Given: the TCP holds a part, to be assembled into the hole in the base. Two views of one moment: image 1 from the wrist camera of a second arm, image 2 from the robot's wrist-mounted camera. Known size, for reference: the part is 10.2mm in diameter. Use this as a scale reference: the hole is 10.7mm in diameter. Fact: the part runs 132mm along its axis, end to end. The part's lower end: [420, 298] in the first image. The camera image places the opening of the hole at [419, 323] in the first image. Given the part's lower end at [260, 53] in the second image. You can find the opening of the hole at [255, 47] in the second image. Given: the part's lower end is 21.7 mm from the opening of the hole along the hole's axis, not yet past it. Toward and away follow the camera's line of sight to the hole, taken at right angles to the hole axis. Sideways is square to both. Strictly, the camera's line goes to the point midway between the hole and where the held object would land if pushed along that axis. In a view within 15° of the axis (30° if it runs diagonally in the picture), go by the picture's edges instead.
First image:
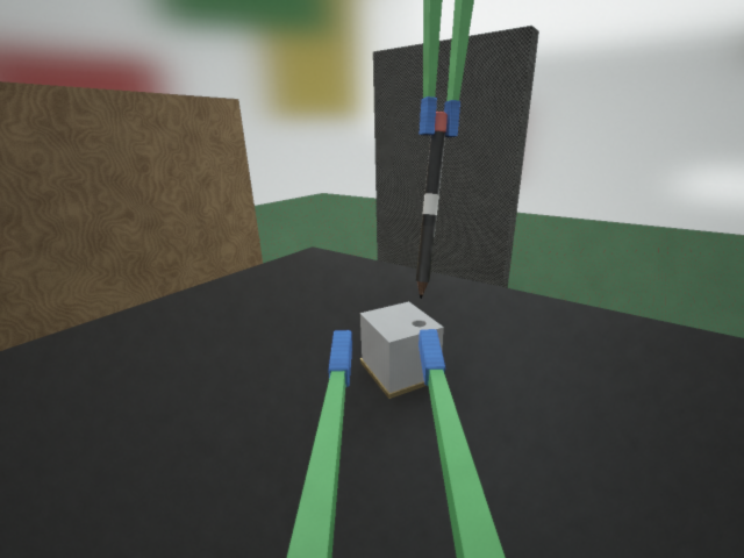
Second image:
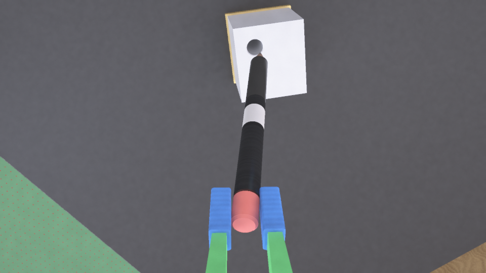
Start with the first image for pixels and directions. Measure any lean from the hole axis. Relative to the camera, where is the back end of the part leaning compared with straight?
Away from the camera
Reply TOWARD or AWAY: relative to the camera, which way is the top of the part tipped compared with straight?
AWAY
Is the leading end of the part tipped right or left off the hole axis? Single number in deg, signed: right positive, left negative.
-4
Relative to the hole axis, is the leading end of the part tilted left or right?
Left
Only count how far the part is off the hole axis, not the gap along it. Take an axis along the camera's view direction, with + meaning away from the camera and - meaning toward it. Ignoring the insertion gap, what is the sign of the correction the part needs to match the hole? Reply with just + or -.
+
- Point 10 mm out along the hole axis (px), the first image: [419, 311]
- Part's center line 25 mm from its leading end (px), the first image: [424, 265]
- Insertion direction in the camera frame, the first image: [0.01, 0.92, 0.38]
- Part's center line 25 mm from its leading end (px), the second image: [258, 74]
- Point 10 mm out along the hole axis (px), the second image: [257, 51]
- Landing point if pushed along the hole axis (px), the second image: [255, 44]
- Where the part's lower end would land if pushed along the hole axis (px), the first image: [420, 324]
